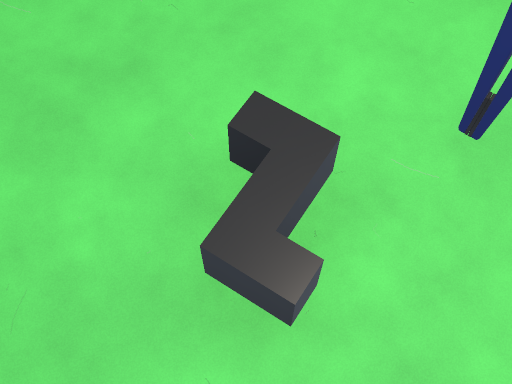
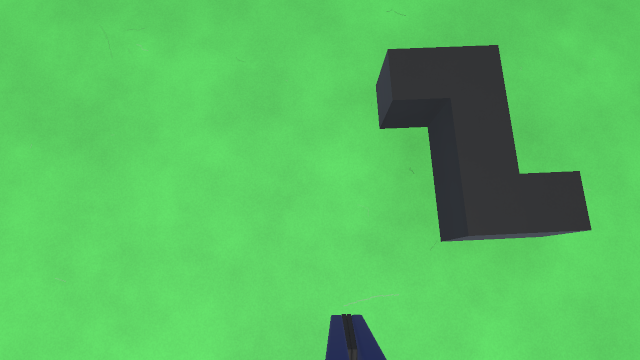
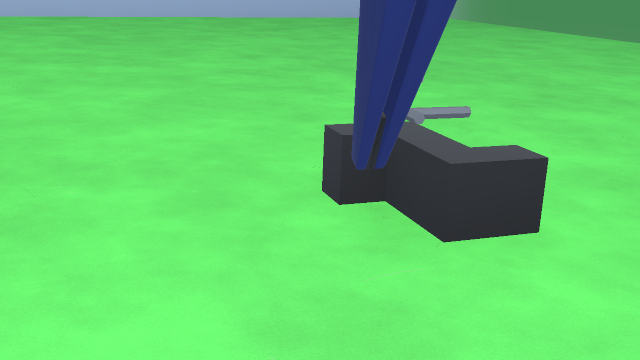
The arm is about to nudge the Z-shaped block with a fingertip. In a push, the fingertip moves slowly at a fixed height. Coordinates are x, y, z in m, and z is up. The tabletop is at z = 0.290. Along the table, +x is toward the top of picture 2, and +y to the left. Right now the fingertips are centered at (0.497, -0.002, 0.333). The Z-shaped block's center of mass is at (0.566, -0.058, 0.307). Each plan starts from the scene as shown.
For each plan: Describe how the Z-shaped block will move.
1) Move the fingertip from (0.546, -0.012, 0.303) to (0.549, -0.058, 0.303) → It slides, and turns counterclockwise by about 20° (seen from above).
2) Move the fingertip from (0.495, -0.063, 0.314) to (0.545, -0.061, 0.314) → It slides along with almost no turn.
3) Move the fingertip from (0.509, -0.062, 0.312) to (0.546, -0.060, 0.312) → It slides along with almost no turn.
